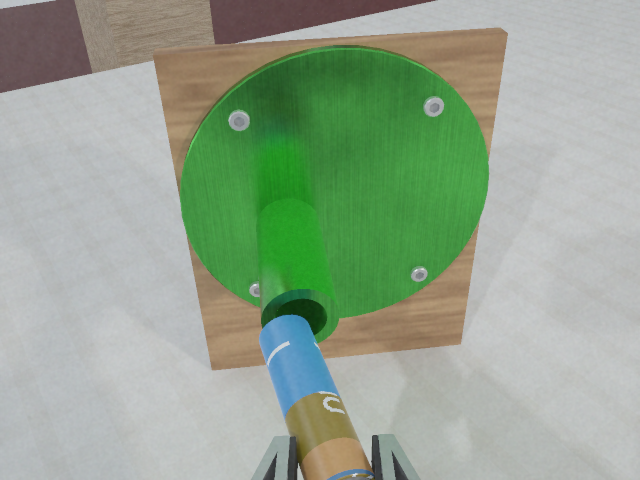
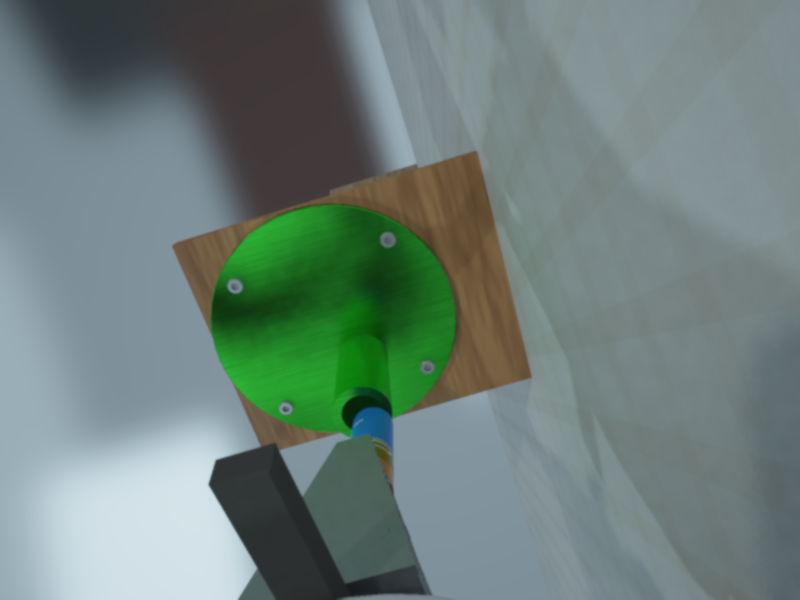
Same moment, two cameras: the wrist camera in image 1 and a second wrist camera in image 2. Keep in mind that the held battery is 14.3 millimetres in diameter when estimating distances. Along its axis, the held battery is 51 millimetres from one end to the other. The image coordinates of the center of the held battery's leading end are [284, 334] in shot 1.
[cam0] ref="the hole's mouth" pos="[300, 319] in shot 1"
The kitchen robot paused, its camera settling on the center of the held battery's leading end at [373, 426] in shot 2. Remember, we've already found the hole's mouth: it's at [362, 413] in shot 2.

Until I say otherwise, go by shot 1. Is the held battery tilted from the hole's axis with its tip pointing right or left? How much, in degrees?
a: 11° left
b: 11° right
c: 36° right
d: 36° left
a
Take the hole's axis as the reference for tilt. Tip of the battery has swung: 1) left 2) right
1
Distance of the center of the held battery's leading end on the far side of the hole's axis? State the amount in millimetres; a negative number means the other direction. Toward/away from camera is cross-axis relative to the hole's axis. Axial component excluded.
2
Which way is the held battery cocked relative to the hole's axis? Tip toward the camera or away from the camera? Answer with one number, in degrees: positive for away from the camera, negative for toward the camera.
-1
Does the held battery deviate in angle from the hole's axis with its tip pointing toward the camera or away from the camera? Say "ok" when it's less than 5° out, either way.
ok
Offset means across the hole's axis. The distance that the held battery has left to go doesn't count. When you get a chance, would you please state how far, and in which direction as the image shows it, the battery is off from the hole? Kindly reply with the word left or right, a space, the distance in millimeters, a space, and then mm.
left 5 mm
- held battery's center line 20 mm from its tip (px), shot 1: [305, 388]
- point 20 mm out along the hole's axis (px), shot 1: [307, 374]
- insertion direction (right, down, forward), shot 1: [-0.12, -0.56, 0.82]
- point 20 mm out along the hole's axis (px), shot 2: [361, 445]
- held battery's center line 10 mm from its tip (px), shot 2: [372, 437]
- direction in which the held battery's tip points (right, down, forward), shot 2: [-0.01, -0.15, 0.99]
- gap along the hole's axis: 2 mm
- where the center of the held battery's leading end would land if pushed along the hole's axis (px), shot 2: [373, 422]
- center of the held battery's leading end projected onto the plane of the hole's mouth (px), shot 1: [283, 328]
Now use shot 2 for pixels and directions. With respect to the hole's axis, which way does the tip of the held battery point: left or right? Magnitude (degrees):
right, 2°
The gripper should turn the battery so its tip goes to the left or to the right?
So the tip goes to the left.
